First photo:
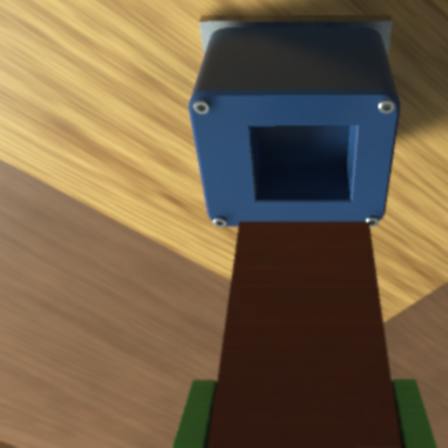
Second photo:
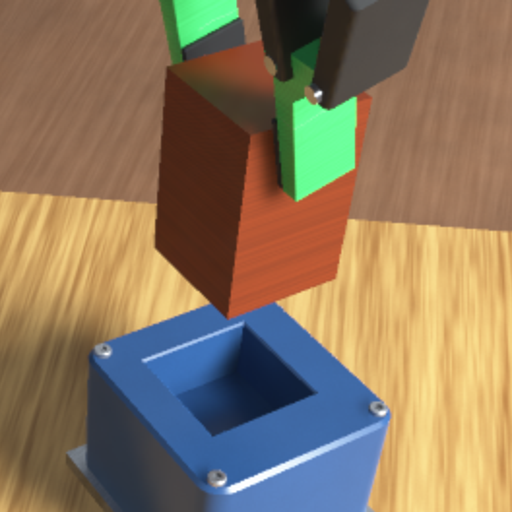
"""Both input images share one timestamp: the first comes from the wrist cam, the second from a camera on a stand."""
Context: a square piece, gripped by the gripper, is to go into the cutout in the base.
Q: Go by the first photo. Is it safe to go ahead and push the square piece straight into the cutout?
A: Yes. It's lined up and straight, so push it straight in.
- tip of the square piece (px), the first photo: (304,261)
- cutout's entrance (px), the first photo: (303,166)
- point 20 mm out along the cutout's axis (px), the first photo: (303,204)
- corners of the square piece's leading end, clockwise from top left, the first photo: (239,221), (369,221), (360,296), (248,296)
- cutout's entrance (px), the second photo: (229,376)
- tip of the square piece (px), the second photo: (243,263)
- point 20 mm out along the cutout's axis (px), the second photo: (235,327)
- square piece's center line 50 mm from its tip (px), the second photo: (264,109)
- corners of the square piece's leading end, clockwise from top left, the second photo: (153,247), (258,211), (335,278), (227,319)
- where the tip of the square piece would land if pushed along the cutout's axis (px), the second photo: (228,376)
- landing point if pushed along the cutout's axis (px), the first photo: (303,166)
